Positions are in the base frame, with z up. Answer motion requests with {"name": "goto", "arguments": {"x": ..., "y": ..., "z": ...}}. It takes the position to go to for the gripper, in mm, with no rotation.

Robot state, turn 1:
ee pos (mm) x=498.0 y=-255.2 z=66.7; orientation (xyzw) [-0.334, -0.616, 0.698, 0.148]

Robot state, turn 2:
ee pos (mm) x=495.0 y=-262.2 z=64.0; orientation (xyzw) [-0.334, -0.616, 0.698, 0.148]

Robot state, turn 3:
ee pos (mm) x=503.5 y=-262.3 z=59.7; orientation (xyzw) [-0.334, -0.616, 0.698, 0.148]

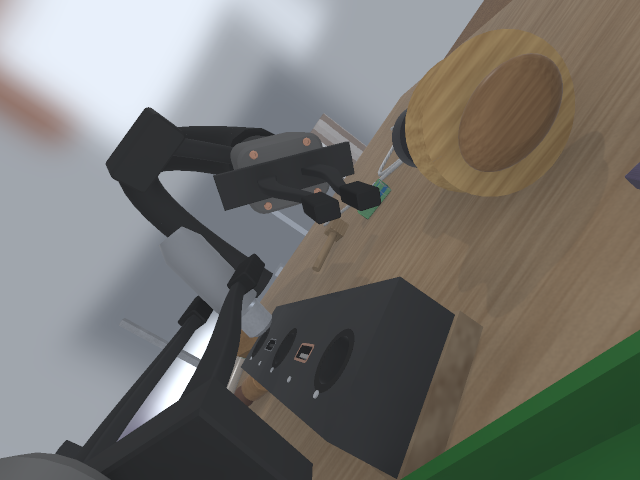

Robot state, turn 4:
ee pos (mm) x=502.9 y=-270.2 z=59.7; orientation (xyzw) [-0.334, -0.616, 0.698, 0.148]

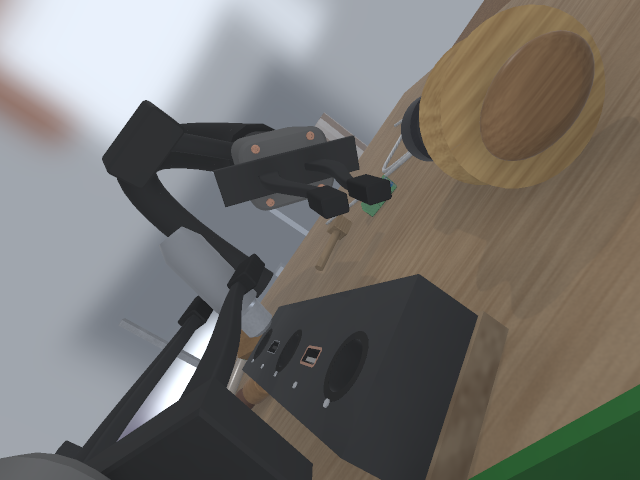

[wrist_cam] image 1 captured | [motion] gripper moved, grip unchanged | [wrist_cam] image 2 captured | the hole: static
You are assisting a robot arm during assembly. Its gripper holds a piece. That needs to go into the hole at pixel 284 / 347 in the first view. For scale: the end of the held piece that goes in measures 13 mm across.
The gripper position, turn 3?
x=503.5 y=-262.3 z=59.7
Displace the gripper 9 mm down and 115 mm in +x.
{"name": "goto", "arguments": {"x": 617.9, "y": -270.2, "z": 50.7}}
